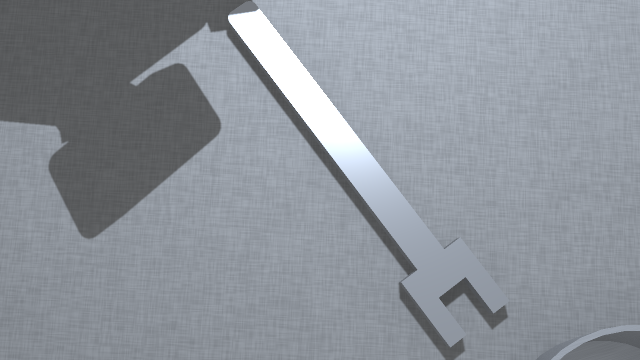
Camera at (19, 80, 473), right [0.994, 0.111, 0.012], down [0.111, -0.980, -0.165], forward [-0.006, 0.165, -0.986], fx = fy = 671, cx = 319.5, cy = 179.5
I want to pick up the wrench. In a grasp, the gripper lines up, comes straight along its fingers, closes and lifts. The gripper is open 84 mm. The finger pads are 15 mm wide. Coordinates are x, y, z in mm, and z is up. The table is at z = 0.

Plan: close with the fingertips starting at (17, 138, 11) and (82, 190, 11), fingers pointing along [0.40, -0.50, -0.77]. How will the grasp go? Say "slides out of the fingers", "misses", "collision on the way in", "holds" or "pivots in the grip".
holds
